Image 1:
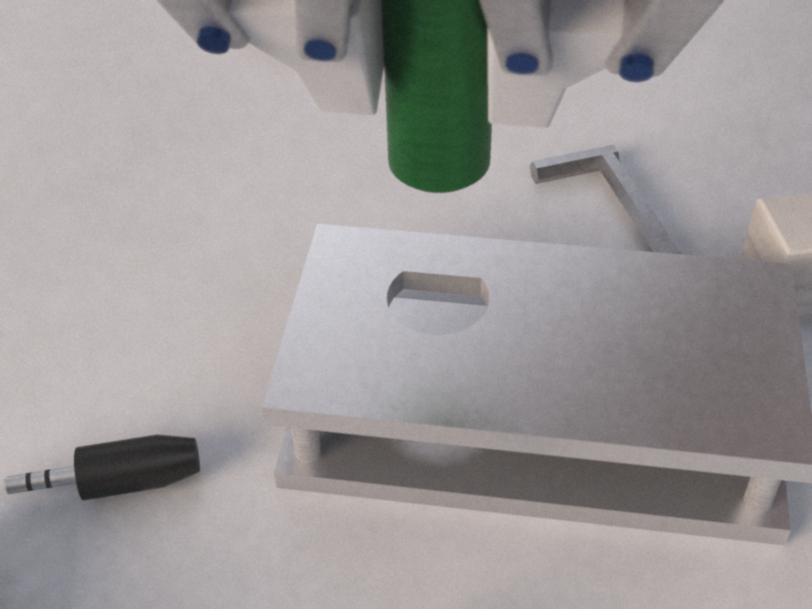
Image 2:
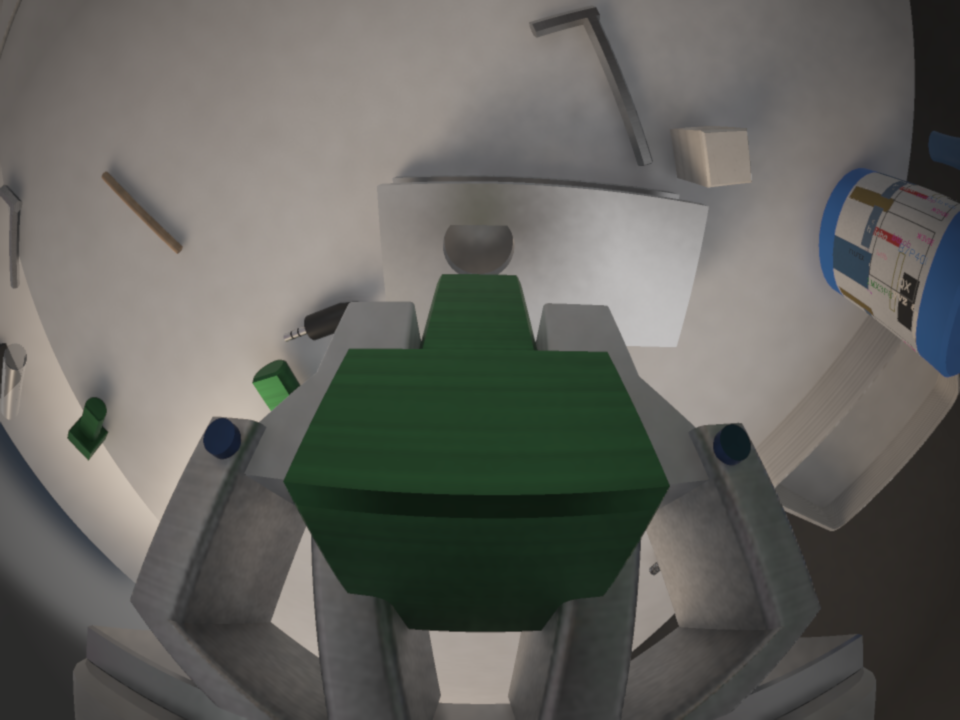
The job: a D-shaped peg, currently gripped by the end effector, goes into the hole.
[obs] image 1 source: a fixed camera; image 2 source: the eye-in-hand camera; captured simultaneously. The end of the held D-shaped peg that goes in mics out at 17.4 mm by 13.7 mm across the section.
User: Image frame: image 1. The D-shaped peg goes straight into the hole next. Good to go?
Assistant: Yes. It's lined up and straight, so push it straight in.

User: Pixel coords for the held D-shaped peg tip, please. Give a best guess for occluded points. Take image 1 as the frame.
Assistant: (439,164)

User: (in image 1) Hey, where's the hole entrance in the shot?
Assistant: (438,296)

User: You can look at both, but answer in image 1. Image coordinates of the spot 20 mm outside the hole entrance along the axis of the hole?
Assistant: (438,219)

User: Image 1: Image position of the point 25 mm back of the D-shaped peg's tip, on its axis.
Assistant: (439,37)

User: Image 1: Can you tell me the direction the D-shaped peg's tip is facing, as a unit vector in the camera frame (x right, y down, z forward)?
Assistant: [0.02, 0.69, 0.72]

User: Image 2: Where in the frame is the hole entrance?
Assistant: (478,246)

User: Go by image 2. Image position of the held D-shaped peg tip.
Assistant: (478,295)

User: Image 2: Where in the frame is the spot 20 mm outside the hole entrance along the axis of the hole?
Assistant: (478,270)

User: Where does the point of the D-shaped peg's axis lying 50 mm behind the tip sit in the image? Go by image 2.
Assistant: (476,509)

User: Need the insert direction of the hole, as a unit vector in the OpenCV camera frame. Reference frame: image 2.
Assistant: [0.00, -0.54, 0.84]

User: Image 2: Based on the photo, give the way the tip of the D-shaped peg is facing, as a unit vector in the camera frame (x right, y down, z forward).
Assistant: [0.00, -0.54, 0.84]

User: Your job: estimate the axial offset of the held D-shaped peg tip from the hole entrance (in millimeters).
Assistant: 33 mm

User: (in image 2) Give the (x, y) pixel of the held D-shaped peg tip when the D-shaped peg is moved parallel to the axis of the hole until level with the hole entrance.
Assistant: (479,249)

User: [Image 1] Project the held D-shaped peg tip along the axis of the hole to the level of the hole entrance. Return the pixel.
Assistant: (439,299)
